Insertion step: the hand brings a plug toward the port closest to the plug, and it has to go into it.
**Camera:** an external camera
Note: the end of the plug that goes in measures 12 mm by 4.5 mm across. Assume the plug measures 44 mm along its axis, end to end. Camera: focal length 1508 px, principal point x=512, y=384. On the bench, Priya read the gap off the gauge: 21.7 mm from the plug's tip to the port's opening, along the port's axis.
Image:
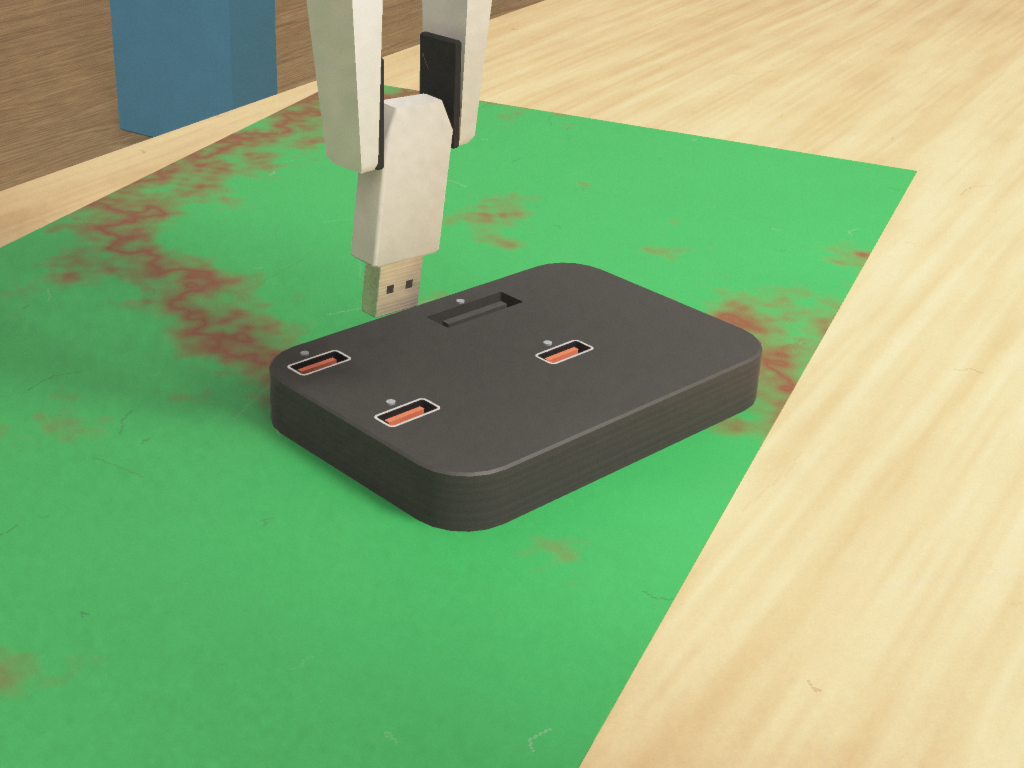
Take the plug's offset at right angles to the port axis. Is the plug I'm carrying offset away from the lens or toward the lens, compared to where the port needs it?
It's offset away from the lens.
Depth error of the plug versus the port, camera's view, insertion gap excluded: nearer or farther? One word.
farther
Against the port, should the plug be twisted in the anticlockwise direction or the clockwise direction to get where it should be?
clockwise
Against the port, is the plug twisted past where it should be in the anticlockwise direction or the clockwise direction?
anticlockwise
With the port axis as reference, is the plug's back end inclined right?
Yes
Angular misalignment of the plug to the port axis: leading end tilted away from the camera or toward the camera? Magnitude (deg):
0 deg
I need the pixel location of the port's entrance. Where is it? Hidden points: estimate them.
x=407, y=412
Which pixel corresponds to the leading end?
x=389, y=308
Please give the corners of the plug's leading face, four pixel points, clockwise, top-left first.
x=360, y=310, x=403, y=298, x=418, y=306, x=375, y=318
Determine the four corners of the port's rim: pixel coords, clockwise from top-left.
x=375, y=417, x=422, y=399, x=439, y=408, x=391, y=426
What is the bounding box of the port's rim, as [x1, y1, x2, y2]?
[375, 399, 439, 426]
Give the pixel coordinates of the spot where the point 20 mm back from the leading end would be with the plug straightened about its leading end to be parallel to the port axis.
x=389, y=216
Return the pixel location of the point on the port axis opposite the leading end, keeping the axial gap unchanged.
x=408, y=317
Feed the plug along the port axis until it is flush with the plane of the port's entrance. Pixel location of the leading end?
x=388, y=402
